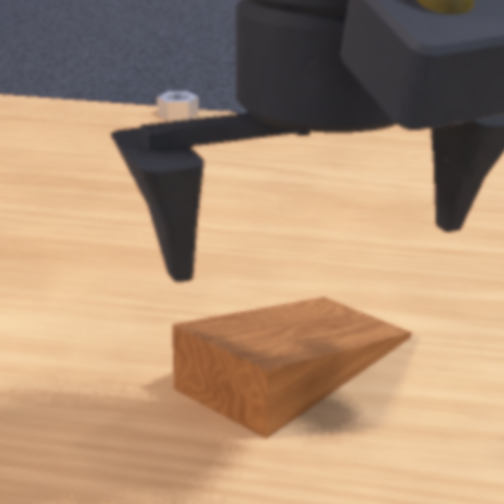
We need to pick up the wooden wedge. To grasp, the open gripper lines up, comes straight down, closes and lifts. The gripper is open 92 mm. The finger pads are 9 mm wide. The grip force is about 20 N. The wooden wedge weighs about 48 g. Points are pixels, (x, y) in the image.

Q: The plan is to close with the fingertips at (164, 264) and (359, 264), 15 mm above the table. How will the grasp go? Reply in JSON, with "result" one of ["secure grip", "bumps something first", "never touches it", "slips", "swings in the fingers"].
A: {"result": "never touches it"}
